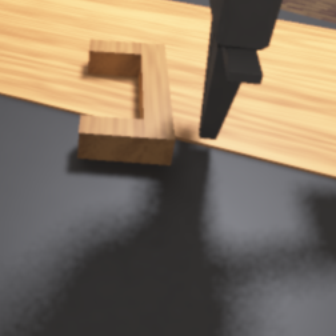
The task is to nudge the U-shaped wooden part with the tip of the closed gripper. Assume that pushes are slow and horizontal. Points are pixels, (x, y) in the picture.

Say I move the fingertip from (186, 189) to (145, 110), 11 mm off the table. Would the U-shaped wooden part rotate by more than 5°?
No.
